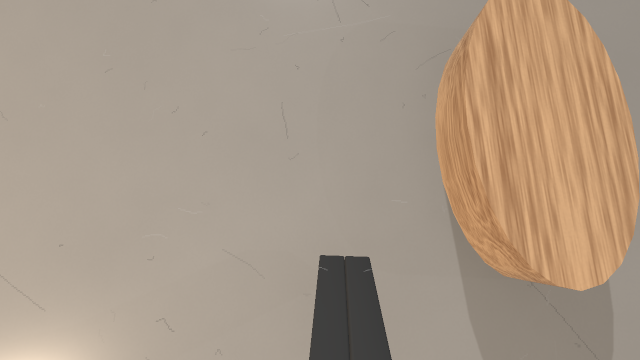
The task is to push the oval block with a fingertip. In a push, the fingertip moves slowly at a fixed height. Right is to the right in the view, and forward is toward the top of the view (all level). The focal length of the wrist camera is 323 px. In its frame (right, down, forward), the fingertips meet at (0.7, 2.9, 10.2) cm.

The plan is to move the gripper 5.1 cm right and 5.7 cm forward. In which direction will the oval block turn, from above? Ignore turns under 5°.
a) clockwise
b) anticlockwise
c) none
a

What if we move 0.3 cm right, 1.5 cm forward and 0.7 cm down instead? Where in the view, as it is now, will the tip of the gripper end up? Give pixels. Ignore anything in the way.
(351, 223)

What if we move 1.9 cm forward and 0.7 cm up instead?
(344, 208)
